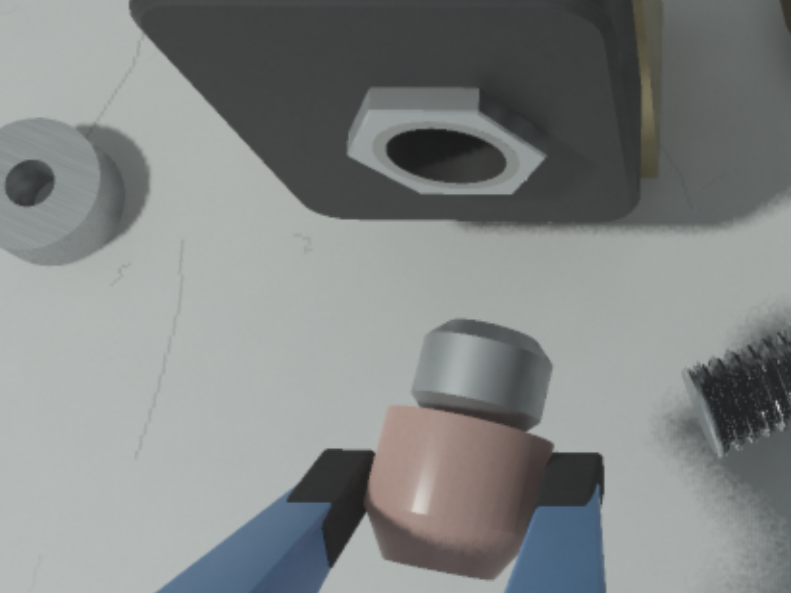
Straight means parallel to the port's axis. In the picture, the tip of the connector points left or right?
right

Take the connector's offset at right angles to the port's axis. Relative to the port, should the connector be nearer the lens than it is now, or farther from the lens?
Farther

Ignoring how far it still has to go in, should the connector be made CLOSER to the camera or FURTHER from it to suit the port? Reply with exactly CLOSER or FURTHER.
FURTHER

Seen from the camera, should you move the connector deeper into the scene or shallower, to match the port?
Deeper

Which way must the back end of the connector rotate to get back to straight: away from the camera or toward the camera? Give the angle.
Toward the camera, 5°

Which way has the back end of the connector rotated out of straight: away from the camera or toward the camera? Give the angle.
Away from the camera, 5°

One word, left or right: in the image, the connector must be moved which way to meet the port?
left

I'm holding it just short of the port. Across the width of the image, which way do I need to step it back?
To the left.
